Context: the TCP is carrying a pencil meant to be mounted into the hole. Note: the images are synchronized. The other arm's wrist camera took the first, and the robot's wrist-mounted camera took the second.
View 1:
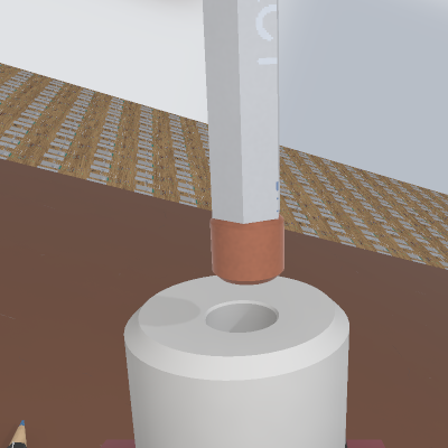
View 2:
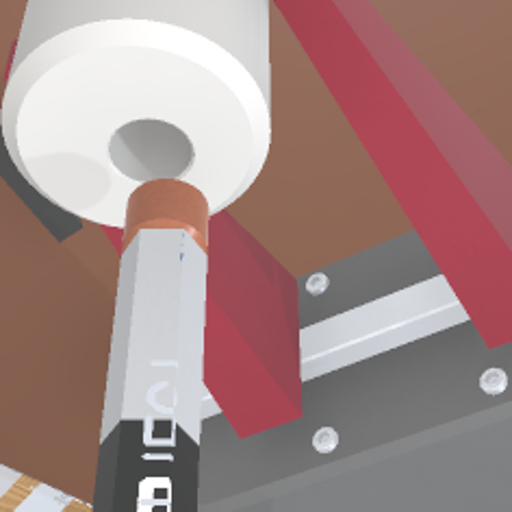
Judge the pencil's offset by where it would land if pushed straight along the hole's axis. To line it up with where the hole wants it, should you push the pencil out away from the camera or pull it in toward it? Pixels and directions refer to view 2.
Pull in

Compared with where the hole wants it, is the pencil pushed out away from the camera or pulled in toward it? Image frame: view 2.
Pushed out

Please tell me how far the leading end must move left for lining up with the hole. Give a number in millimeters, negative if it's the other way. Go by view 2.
3.0

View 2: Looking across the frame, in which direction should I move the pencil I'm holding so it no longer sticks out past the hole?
To the left.

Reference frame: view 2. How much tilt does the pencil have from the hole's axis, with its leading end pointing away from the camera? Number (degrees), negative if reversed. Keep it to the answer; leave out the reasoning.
0

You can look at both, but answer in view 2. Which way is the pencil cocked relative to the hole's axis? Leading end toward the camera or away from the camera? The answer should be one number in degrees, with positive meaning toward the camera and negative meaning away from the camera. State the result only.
0
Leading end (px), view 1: (248, 274)
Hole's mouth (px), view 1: (241, 315)
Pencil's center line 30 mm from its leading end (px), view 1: (243, 65)
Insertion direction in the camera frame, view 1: [0.00, 0.94, 0.34]
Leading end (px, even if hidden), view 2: (168, 204)
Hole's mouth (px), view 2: (150, 153)
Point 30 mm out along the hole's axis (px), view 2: (133, 320)
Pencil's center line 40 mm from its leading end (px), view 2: (148, 460)
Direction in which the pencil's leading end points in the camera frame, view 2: [0.01, -0.68, 0.74]
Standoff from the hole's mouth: 8.2 mm
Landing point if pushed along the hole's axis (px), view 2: (171, 163)
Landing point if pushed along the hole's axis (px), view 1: (249, 323)

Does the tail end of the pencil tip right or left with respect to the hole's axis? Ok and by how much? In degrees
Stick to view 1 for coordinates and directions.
0°

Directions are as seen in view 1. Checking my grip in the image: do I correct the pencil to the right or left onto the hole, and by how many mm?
Left, 1.3 mm

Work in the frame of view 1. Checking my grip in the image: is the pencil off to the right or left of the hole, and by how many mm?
Right, 1.3 mm
